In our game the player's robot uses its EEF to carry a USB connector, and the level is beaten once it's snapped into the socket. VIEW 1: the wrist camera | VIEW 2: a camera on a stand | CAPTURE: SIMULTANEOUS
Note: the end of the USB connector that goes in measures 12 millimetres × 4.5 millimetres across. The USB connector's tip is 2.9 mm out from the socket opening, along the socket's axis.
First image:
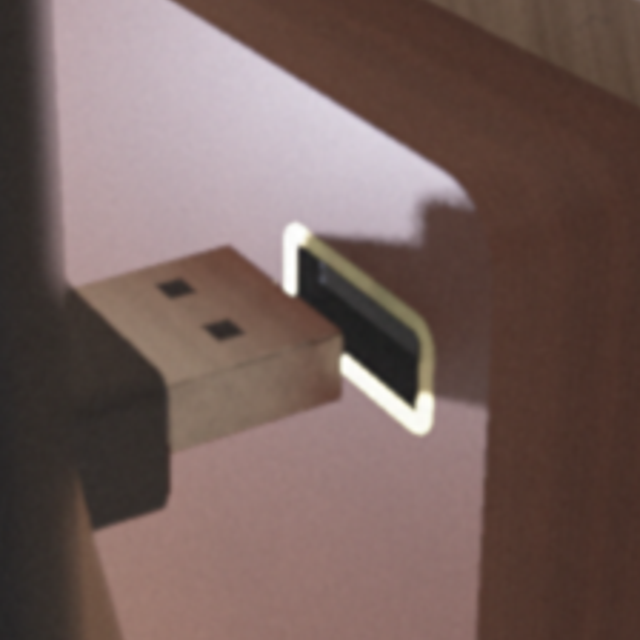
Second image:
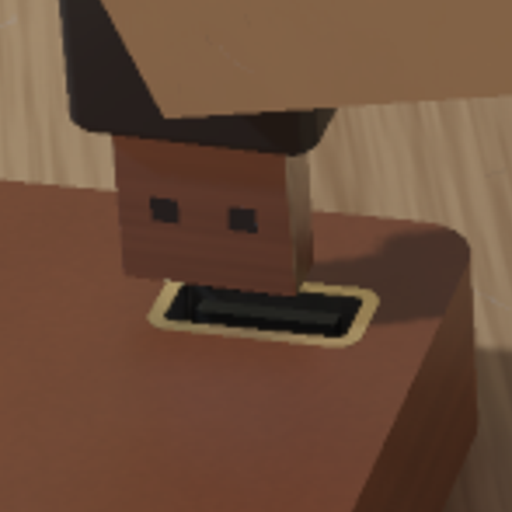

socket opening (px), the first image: (355, 324)
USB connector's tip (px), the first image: (285, 318)
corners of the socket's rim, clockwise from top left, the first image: (295, 238), (422, 335), (419, 417), (295, 314)
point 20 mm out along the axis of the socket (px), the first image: (36, 411)
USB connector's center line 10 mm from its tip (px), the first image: (133, 363)
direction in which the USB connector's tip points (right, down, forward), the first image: [0.92, -0.20, 0.34]
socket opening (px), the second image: (263, 309)
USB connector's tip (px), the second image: (218, 270)
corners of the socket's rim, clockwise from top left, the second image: (184, 279), (365, 298), (344, 339), (161, 320)
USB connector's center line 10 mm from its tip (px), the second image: (209, 140)
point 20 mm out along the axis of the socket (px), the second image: (242, 41)
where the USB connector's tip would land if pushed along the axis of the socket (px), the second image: (222, 307)
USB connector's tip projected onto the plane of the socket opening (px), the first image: (327, 306)

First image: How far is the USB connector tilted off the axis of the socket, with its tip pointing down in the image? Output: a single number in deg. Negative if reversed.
-1

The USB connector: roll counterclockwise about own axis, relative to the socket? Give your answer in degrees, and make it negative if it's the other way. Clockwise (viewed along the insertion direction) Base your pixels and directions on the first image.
0

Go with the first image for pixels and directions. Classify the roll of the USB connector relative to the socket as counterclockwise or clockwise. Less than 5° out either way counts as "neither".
neither

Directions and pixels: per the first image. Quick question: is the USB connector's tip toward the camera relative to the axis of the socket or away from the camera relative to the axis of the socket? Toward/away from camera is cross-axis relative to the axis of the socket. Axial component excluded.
away

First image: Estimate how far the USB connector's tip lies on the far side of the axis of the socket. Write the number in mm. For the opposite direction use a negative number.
2
